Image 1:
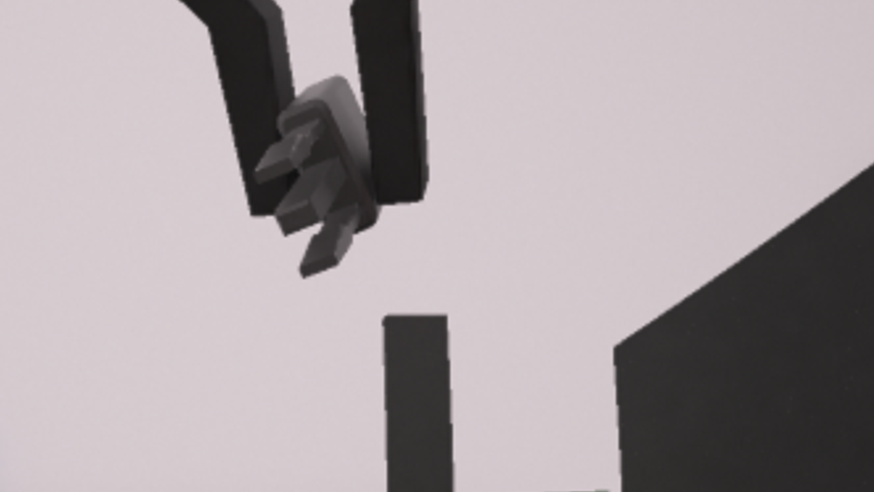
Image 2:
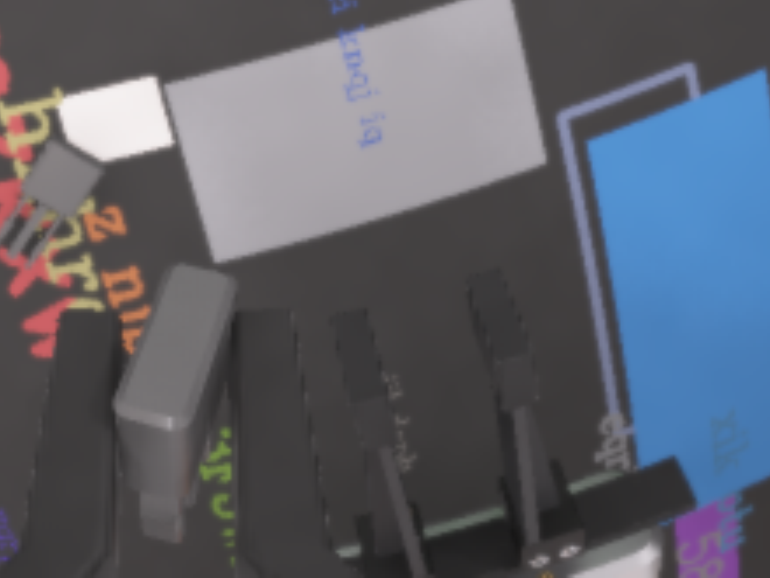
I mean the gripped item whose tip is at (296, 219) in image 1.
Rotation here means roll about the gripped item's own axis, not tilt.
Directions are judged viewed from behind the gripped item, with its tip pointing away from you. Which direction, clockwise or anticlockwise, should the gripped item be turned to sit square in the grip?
Anticlockwise
